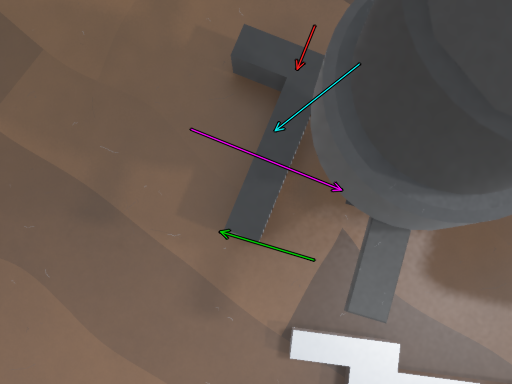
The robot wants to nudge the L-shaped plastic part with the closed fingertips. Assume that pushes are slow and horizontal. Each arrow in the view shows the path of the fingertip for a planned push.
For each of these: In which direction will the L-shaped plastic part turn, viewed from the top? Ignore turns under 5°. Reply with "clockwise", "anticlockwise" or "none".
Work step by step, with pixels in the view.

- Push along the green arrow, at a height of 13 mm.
Center of mass: [275, 126]
Path: [313, 260] to [220, 231]
Looking along the push, its line passes 59 mm left of the center of mass.
Pushing on the left turns it clockwise.
Answer: clockwise
